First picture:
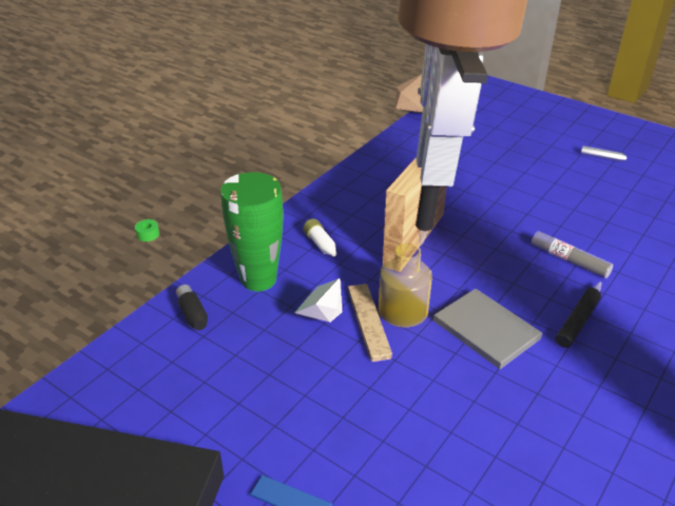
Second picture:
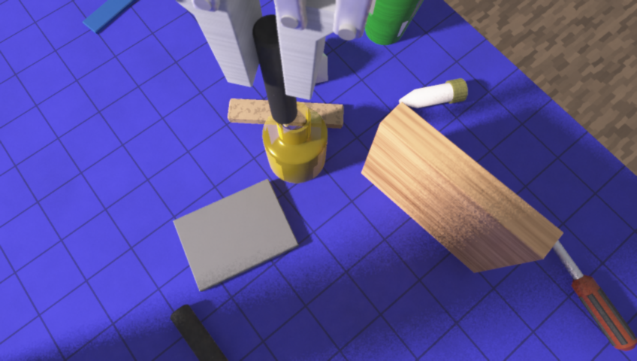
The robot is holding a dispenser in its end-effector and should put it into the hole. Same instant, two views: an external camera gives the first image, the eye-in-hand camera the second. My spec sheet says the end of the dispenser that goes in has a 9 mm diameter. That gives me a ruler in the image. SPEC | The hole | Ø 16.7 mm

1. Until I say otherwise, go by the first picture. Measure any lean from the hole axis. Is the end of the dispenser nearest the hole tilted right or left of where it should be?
left
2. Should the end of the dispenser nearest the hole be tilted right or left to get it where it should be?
right
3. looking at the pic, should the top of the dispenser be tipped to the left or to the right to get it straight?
left
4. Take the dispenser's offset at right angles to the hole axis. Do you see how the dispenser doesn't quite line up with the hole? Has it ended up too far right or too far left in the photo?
It's ended up too far right.
